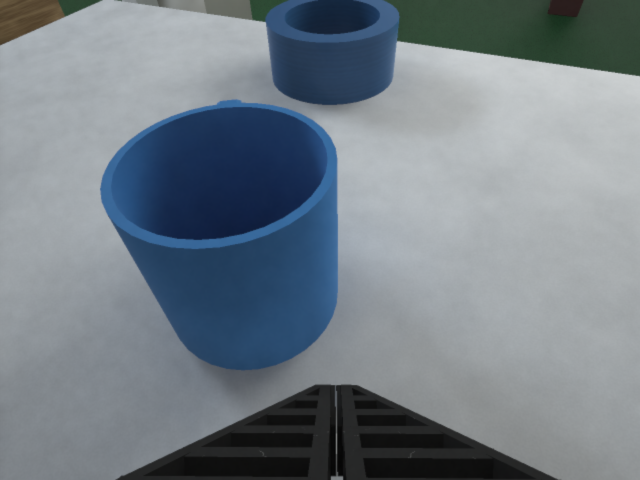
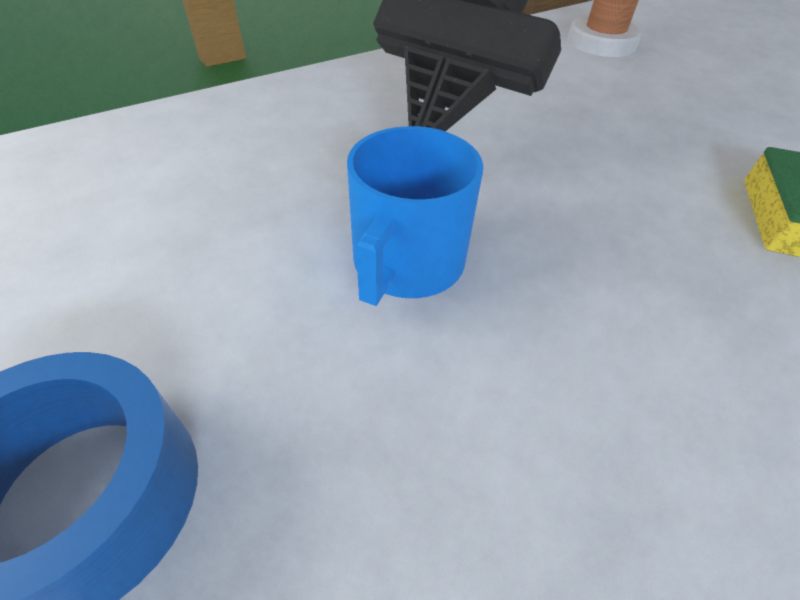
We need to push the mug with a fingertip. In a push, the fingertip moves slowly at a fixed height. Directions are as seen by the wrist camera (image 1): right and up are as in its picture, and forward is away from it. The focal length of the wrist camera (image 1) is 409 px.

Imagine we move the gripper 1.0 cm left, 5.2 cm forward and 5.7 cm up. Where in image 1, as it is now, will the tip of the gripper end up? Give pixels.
[307, 221]

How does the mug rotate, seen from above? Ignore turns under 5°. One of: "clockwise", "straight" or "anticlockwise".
anticlockwise

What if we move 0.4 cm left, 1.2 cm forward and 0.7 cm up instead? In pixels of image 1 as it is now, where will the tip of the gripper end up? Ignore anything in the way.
[323, 370]

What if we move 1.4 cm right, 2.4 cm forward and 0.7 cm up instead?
[373, 357]

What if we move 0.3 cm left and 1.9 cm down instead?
[324, 470]

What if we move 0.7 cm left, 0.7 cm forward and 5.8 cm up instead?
[312, 212]
